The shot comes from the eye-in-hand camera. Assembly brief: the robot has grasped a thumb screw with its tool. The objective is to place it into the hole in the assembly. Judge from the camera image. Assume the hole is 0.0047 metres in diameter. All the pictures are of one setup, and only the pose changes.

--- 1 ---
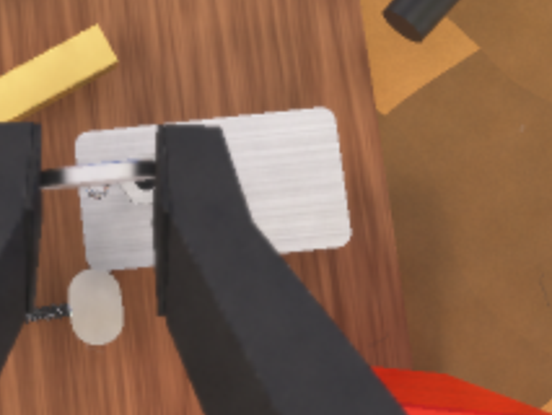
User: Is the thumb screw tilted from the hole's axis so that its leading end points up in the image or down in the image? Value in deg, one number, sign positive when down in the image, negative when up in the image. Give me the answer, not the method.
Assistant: 1

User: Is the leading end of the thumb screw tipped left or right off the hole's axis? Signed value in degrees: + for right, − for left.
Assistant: 0

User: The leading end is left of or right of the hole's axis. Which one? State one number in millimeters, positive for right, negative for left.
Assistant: -9.6
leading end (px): (97, 188)
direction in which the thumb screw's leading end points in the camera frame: [0.03, 0.15, 0.99]

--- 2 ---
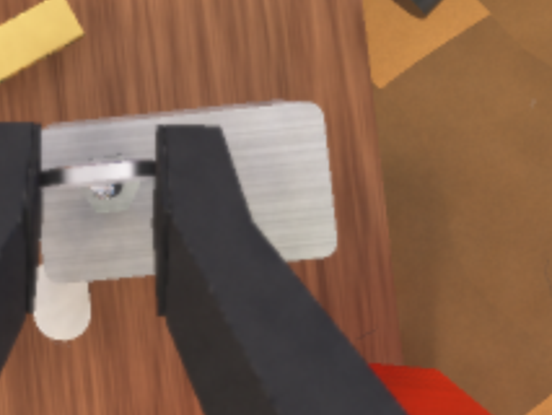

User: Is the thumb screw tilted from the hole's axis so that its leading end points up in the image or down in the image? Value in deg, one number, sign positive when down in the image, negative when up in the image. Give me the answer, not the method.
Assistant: 8

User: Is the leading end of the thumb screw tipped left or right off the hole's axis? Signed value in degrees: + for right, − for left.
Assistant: 1

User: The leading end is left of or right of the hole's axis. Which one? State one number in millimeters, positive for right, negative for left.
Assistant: -1.1
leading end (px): (103, 187)
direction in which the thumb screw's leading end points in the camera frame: [0.06, 0.15, 0.99]

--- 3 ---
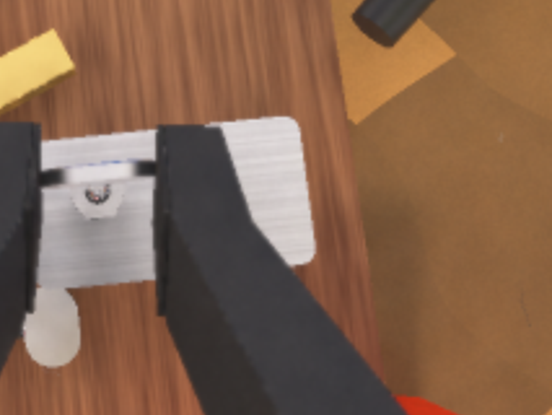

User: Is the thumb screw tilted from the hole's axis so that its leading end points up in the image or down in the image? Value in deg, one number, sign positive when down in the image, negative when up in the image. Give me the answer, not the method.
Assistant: 0

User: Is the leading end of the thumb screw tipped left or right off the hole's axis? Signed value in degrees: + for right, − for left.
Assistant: 0

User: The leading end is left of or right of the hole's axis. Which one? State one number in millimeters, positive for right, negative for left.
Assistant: 0.0
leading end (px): (97, 188)
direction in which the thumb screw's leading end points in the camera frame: [0.03, 0.15, 0.99]

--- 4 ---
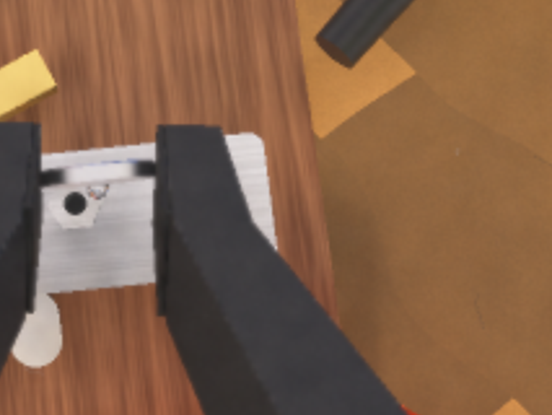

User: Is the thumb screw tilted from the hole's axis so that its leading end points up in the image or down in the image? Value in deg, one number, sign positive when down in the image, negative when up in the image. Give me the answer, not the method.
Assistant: 0

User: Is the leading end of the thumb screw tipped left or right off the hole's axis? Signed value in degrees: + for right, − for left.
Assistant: 0

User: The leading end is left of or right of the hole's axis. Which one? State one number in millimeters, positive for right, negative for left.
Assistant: 4.4
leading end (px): (97, 188)
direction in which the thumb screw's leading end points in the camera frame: [0.03, 0.15, 0.99]
